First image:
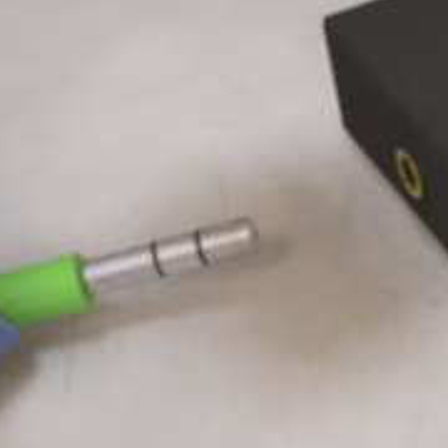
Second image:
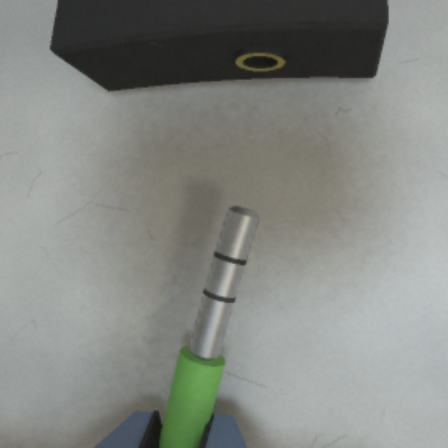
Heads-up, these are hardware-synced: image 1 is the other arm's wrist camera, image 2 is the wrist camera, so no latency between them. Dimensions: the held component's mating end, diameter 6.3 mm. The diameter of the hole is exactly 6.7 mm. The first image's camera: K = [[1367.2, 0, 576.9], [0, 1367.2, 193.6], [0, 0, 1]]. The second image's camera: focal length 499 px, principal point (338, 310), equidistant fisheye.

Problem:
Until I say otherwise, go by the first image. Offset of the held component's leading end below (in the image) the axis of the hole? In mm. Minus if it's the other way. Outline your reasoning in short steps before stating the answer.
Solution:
Tip at (256, 232), hole at (409, 173)
Gap along the axis ≈ 28.3 mm
Pushed straight in, it lands at (404, 173)
Its miss has a component of 1.8 px up in the image
Scale that way ≈ 5.59 px/mm
Offset = 1.8 / 5.59 = 0.3 mm
Final answer: -0.3

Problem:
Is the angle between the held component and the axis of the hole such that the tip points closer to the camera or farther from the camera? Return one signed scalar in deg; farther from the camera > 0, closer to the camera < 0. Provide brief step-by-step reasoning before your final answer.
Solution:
If it were straight, the held component would be seen about 81° from end-on
It's seen about 99° from end-on
Its rear end leans 99 - 81 = 18° farther from the camera, so its tip points closer to the camera
Final answer: -18

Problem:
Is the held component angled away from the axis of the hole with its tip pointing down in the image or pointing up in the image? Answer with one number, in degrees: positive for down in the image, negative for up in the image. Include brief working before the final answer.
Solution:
Tip at (256, 232)
30 mm back along its center line: (84, 278)
If it were straight, that would be at (85, 301)
The difference has a component of 21.7 px up in the image
At about 5.99 px/mm, that's 21.7 / 5.99 = 3.6 mm
Its rear end leans asin(3.6 / 30) = 7° that way, so its tip points down in the image
Final answer: 7

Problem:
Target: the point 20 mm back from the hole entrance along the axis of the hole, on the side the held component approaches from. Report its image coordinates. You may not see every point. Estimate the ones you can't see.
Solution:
(305, 215)

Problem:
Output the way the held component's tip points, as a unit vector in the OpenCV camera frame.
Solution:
[0.96, -0.26, 0.08]

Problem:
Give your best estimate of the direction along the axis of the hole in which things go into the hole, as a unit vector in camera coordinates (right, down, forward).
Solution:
[0.85, -0.37, 0.37]

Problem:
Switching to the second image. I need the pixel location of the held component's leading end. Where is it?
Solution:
(245, 208)

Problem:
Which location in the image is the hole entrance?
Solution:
(260, 62)

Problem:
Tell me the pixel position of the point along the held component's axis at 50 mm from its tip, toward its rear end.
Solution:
(182, 440)

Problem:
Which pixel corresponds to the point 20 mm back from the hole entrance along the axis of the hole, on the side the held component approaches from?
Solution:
(256, 163)

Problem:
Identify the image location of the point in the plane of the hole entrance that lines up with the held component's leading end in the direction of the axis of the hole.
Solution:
(249, 65)

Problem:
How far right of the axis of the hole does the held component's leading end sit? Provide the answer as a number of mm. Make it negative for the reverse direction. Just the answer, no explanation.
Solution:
-2.0

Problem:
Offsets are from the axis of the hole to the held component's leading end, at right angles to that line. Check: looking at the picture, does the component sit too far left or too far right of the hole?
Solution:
Too far left
